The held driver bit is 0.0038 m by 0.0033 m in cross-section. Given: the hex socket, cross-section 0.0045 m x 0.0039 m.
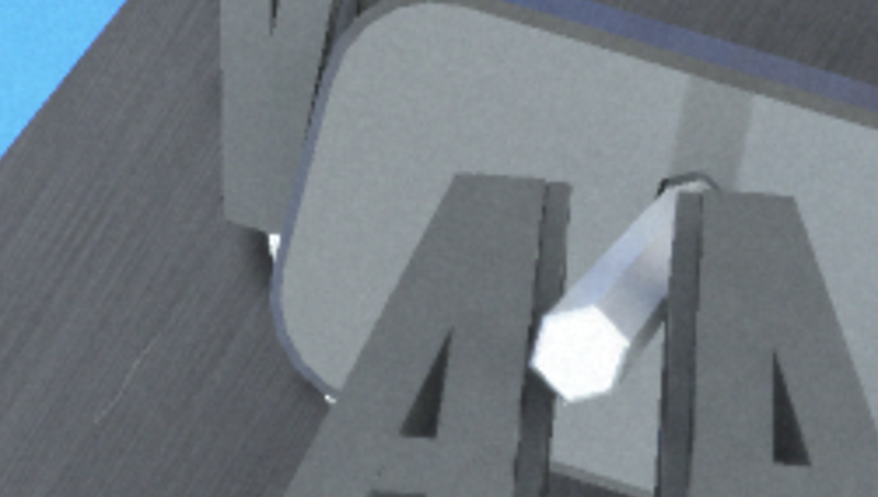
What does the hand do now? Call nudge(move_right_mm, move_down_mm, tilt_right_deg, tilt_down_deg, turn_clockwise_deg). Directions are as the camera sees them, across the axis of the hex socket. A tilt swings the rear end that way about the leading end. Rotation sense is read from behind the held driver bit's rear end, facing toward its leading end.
nudge(-0.2, -0.1, 0, 0, 0)
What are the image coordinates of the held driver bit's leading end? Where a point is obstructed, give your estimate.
[693, 214]
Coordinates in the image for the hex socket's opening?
[690, 211]
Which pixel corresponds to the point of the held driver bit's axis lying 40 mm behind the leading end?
[595, 335]
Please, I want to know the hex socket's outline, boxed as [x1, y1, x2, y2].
[650, 170, 730, 250]
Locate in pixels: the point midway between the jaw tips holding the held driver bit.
[619, 249]
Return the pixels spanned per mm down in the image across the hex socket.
19.3
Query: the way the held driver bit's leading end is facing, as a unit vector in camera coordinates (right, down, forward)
[0.18, -0.25, 0.95]
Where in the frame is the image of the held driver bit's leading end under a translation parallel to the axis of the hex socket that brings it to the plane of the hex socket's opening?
[695, 212]
